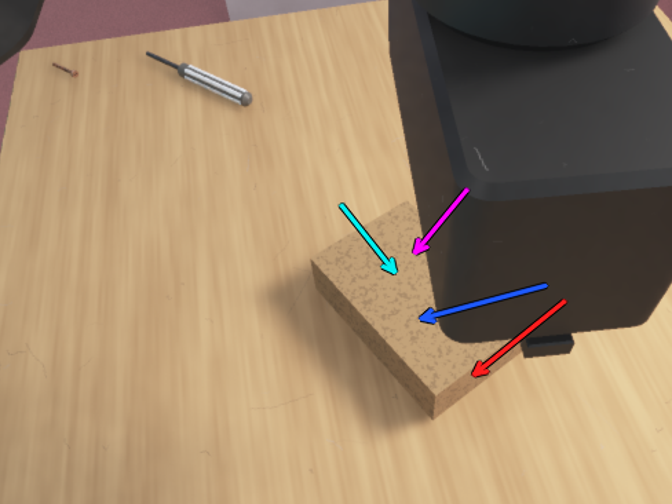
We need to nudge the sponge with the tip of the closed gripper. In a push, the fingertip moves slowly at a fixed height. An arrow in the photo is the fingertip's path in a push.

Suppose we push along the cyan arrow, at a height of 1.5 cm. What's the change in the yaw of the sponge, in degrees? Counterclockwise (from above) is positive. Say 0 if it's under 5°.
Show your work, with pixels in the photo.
The push goes from (341, 205) to (394, 271).
In the photo, it goes mostly down.
The center of mass is at (418, 302).
The push's line passes through the center of mass.
Pushing down, through the center of mass, slides it with almost no turn.
Answer: 0
